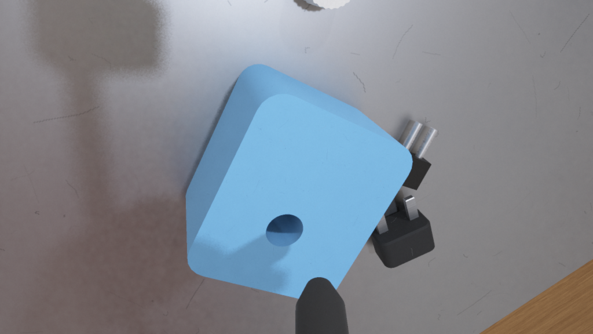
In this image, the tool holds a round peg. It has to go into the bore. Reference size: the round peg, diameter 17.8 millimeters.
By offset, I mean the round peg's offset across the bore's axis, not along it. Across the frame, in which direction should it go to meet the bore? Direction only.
left
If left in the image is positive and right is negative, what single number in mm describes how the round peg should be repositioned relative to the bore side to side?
+4.1 mm
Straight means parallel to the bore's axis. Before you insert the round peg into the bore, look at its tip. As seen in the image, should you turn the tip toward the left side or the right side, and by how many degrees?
The left side, 13.7 degrees
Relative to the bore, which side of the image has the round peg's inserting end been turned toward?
Right
